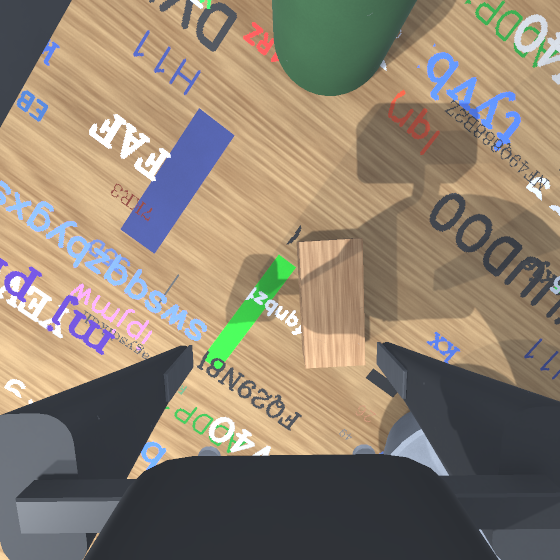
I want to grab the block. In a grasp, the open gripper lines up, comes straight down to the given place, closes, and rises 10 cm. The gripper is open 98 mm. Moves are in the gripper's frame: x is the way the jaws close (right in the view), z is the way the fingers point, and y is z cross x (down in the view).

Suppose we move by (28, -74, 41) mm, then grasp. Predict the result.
The fingers miss it, and close on air.

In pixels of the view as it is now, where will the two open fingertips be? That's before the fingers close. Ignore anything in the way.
(249, 218) and (403, 215)
